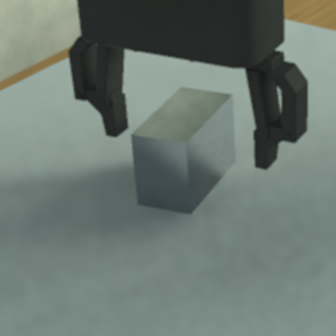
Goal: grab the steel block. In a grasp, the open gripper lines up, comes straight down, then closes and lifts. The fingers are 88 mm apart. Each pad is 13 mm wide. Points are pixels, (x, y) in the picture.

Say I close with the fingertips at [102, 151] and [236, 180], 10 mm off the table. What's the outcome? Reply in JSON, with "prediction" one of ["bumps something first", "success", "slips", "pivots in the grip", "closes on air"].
{"prediction": "success"}
